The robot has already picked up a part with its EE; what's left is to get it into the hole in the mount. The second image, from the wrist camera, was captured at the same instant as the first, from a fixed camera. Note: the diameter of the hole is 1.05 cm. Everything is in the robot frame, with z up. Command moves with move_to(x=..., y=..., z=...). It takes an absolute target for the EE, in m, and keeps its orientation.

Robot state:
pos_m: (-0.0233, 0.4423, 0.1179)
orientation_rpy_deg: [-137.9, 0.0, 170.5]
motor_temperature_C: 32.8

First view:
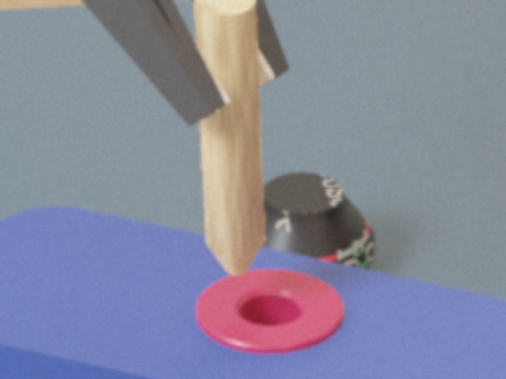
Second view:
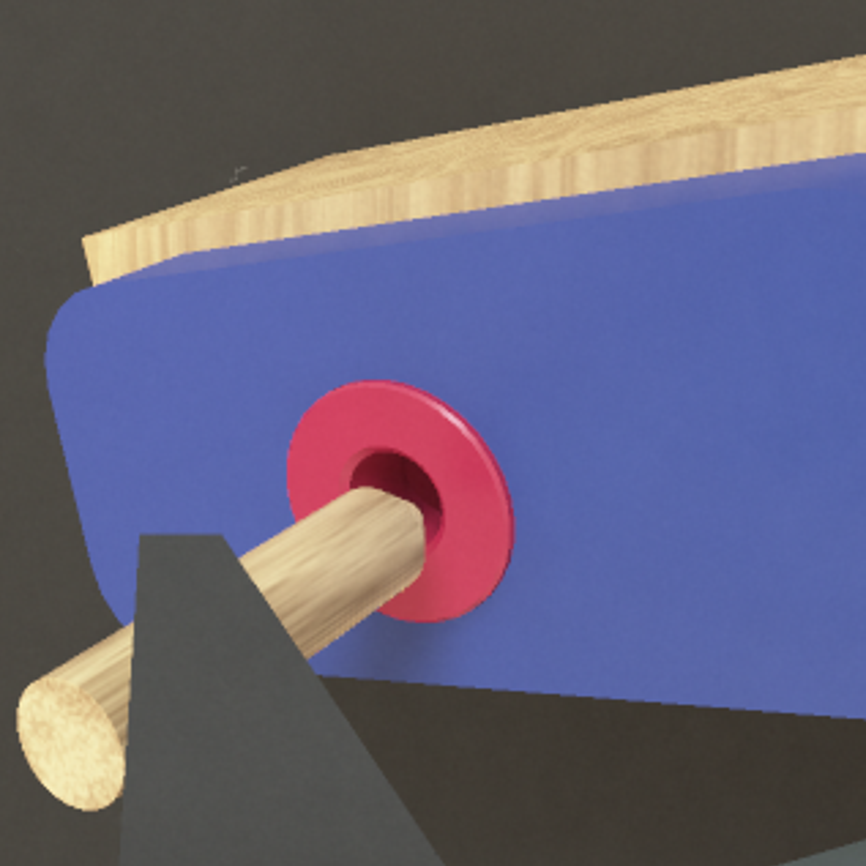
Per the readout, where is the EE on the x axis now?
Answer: -0.0233
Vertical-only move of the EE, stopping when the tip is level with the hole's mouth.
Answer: move_to(x=-0.0233, y=0.4423, z=0.1115)
